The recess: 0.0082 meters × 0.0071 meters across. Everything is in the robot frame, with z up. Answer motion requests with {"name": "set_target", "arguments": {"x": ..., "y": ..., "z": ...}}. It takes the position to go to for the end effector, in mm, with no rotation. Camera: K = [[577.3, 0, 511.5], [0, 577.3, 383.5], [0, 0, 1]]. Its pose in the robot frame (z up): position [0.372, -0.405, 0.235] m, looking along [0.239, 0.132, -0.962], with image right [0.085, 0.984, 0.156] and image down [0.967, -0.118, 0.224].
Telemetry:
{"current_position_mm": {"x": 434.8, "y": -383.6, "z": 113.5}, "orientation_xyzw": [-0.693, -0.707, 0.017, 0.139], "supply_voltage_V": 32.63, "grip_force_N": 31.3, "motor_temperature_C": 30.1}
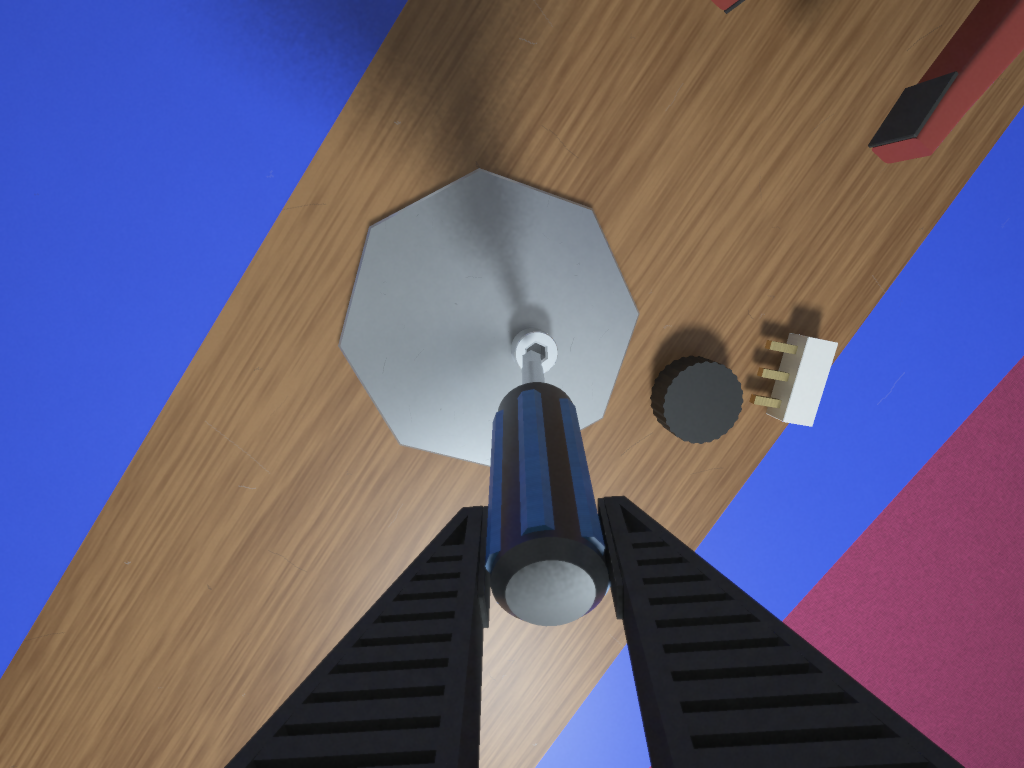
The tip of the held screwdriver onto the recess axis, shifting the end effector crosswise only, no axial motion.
{"name": "set_target", "arguments": {"x": 434.8, "y": -379.7, "z": 113.5}}
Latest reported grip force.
31.3 N
